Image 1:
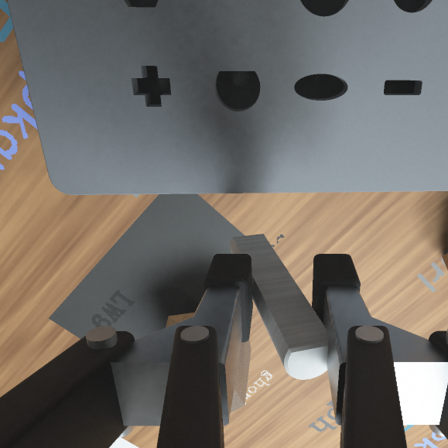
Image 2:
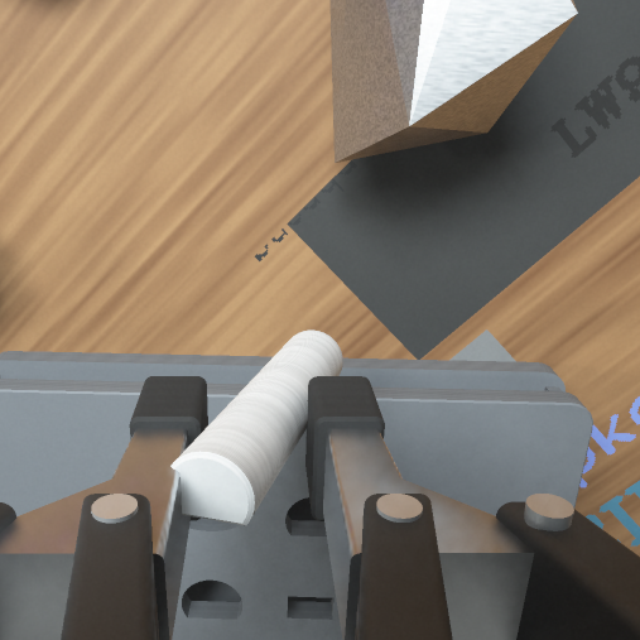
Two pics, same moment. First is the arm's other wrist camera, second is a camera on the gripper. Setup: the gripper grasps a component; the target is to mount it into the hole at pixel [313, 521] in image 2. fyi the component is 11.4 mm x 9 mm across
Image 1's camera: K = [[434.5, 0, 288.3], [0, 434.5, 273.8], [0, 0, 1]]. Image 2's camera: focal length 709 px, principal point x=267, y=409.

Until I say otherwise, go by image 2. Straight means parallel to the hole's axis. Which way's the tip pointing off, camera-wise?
Away from the camera.
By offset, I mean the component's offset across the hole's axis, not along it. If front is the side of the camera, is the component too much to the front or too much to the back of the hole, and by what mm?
Too much to the front, 44 mm.
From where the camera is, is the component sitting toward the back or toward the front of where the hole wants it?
front
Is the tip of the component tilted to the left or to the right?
The tip is tilted to the right.
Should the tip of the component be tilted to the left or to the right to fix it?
The tip should be tilted to the left.
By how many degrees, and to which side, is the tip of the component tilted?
14° to the right
